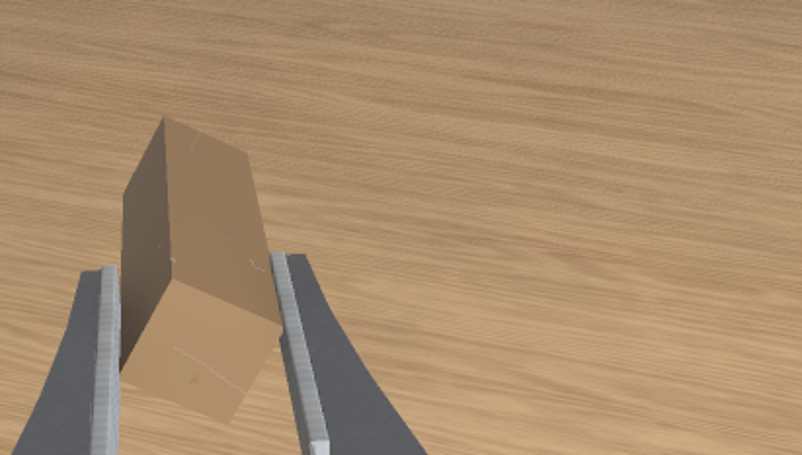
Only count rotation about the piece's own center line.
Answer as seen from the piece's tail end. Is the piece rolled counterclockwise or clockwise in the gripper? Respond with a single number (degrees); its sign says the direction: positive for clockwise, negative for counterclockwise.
31
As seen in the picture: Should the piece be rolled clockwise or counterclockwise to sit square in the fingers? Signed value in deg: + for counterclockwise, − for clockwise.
31
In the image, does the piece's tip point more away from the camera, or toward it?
Away
